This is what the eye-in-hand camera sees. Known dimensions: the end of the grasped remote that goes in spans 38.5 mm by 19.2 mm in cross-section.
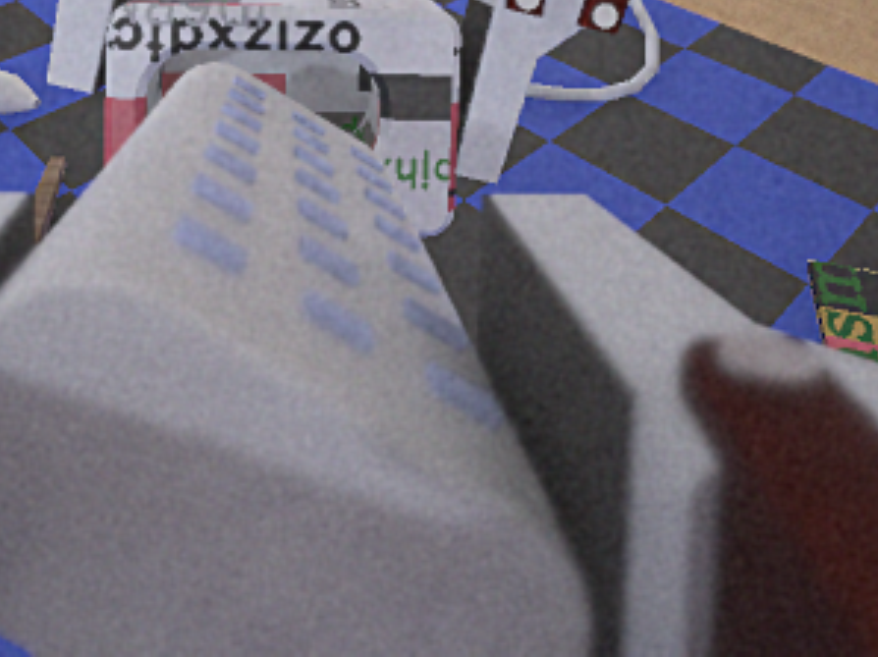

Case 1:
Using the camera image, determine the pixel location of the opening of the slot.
[262, 116]
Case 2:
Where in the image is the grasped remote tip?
[272, 158]
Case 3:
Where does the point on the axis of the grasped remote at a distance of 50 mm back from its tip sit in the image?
[266, 260]
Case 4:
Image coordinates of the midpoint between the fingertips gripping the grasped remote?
[259, 324]
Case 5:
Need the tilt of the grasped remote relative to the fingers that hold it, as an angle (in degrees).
3.4°
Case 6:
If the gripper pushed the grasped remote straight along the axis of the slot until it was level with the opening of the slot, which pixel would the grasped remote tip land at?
[274, 122]
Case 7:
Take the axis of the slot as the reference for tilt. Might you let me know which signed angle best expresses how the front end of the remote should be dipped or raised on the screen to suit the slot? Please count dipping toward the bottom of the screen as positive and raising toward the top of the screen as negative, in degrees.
-4.1°
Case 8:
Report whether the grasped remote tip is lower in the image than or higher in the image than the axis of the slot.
Lower
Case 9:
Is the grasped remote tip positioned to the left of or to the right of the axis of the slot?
Right
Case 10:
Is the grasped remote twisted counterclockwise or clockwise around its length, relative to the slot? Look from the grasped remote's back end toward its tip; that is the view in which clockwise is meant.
Clockwise
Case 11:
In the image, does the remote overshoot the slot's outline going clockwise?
Yes.
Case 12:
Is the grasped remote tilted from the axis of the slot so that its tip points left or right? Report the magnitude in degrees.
Left, 0.5°
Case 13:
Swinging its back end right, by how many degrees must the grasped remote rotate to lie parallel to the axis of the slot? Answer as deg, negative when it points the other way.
-0.5
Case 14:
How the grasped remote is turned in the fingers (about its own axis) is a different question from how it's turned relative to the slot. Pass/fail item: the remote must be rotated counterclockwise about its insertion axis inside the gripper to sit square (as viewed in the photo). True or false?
True
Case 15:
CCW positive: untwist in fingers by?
+30.4°
